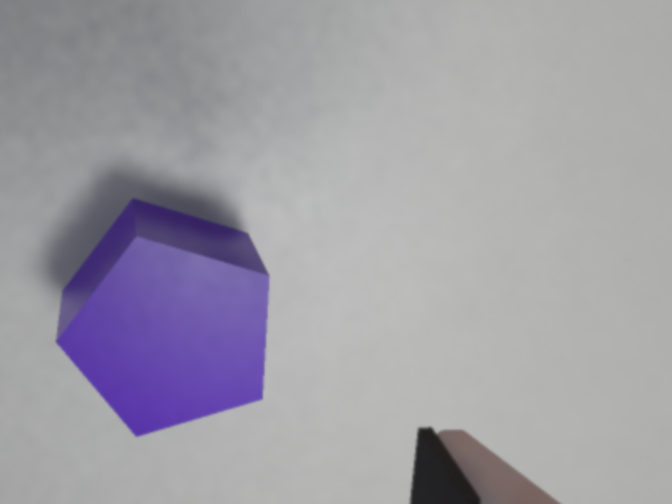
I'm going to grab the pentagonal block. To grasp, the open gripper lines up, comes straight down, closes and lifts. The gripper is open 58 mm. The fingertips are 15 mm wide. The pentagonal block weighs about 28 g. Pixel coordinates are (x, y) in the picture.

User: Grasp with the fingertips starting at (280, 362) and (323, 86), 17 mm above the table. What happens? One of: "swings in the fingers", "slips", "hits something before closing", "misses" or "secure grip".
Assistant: hits something before closing
